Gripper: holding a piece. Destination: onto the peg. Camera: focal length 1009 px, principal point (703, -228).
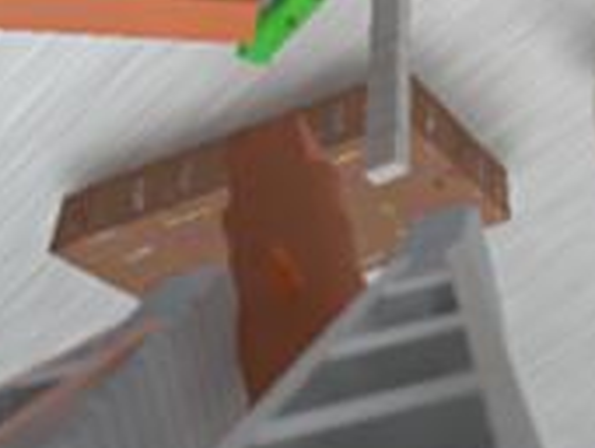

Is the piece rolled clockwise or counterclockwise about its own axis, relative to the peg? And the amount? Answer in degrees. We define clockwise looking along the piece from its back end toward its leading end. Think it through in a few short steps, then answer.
Across its leading end, its midline runs from (235, 165) to (308, 126)
Matched to the peg, that would run from (239, 170) to (304, 122)
So it's rolled about 12° clockwise
Final answer: Clockwise, 12°

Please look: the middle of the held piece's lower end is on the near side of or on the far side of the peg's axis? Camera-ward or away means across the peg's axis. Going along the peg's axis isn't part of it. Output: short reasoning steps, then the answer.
Leading end at (272, 146), peg at (386, 173)
Gap along the axis ≈ 3.2 mm
Pushed straight on, it lands at (274, 123)
Its miss has a component of 55.4 px to the near side
Scale that way ≈ 4.16 px/mm
Offset = 55.4 / 4.16 = 13.3 mm
Final answer: Near side

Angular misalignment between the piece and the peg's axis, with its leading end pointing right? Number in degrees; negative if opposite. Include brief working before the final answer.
Leading end at (272, 146)
20 mm back along its center line: (296, 269)
If it were straight, that would be at (252, 308)
The difference has a component of 42.3 px right
At about 9.77 px/mm, that's 42.3 / 9.77 = 4.3 mm
Its back end leans asin(4.3 / 20) = 12° that way, so its leading end points left
Final answer: -12

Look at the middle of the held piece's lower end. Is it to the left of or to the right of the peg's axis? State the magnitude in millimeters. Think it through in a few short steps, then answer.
Leading end at (272, 146), peg at (386, 173)
Gap along the axis ≈ 3.2 mm
Pushed straight on, it lands at (274, 123)
Its miss has a component of 115.1 px left
Scale that way ≈ 7.89 px/mm
Offset = 115.1 / 7.89 = 14.6 mm
Final answer: Left, 14.6 mm

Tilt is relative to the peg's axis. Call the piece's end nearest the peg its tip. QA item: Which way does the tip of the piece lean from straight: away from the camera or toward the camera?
The tip leans 16° away from the camera.

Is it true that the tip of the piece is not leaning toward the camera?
Yes

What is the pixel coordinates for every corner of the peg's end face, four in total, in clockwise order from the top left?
(363, 175), (395, 161), (409, 171), (376, 184)

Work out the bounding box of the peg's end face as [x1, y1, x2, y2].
[363, 161, 409, 184]

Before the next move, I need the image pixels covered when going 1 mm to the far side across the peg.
3.9

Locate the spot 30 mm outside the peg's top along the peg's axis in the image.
(379, 407)

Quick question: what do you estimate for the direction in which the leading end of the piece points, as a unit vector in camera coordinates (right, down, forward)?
[-0.47, -0.39, 0.79]

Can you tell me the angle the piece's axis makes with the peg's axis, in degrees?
20°
